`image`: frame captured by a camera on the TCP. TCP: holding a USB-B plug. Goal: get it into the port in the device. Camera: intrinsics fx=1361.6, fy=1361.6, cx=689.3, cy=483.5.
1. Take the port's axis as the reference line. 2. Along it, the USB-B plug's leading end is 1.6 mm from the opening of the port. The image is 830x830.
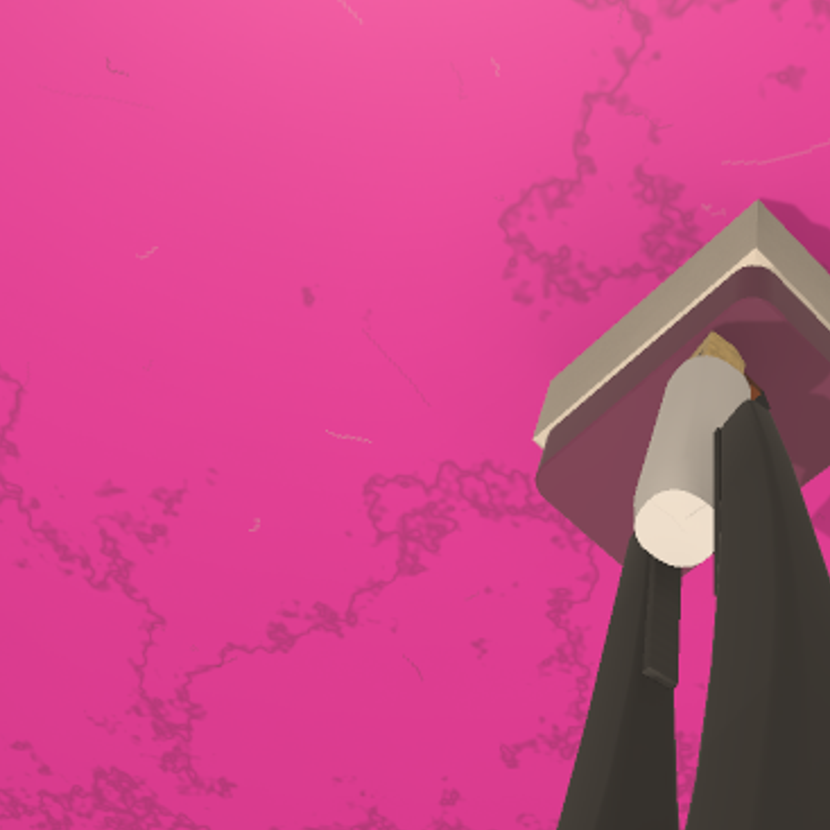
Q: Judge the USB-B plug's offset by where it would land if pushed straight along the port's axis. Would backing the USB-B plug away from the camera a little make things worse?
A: No
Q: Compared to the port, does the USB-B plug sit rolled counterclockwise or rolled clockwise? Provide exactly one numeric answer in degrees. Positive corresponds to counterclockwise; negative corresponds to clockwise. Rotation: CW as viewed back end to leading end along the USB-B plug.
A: 10.4
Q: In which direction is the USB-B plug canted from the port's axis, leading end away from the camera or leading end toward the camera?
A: Away
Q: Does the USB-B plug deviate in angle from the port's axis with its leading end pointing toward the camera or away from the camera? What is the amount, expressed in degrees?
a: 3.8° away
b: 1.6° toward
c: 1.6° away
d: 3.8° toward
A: a
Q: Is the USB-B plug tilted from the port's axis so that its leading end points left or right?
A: Right
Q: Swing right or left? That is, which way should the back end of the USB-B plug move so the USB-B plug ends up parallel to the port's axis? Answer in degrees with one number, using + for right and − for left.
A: 2.8
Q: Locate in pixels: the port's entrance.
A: (741, 403)
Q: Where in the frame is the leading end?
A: (715, 362)
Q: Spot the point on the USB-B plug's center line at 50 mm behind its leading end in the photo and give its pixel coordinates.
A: (681, 517)
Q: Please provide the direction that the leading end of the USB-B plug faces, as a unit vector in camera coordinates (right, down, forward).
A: [0.10, -0.46, 0.88]
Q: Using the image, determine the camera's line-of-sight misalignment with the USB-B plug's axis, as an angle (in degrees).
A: 22.9°
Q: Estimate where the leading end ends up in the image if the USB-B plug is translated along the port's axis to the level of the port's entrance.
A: (716, 358)
